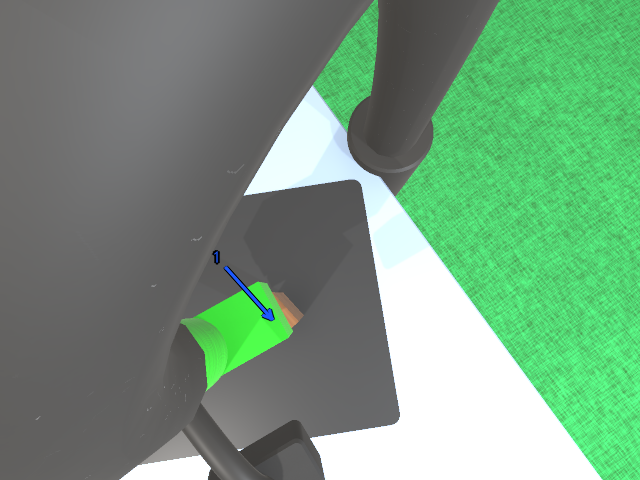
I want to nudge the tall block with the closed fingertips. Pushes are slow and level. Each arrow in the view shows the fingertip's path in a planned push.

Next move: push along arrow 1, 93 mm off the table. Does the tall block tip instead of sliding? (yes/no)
yes

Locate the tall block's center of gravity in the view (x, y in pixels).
[282, 312]
